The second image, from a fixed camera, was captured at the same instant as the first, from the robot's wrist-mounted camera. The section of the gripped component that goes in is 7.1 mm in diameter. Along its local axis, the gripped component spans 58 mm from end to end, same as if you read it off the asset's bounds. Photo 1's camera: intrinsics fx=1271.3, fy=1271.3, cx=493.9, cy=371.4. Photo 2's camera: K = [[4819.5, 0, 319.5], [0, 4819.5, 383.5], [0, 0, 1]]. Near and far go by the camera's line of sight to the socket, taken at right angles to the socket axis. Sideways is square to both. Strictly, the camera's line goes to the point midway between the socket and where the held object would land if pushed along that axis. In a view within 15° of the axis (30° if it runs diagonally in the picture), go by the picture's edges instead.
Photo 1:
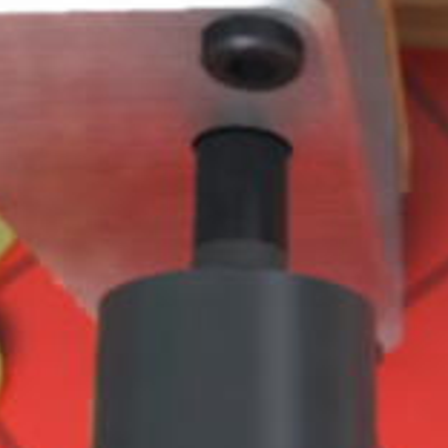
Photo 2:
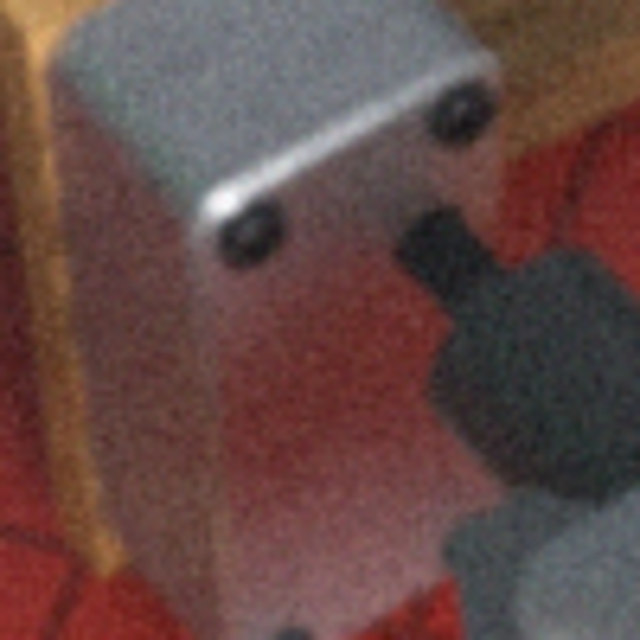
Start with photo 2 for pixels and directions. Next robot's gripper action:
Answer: It's lined up and straight, so push it straight in.
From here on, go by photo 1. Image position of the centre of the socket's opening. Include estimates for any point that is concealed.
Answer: [242, 148]
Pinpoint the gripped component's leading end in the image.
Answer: [242, 151]
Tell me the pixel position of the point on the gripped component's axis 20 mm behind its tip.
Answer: [237, 401]
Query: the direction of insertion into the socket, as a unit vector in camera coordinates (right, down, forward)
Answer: [-0.03, -0.96, 0.28]
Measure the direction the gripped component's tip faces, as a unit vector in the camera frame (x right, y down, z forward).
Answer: [-0.04, -0.96, 0.28]
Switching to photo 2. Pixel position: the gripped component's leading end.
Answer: [429, 239]
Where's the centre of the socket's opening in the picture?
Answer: [428, 236]
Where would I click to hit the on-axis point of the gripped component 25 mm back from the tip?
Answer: [597, 421]
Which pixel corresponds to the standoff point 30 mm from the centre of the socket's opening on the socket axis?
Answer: [629, 459]
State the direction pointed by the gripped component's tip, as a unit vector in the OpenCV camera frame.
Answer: [-0.57, -0.65, 0.50]
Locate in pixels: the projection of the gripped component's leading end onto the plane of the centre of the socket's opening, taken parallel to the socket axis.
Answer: [428, 237]
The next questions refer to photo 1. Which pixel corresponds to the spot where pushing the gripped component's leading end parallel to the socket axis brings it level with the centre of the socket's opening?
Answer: [242, 149]
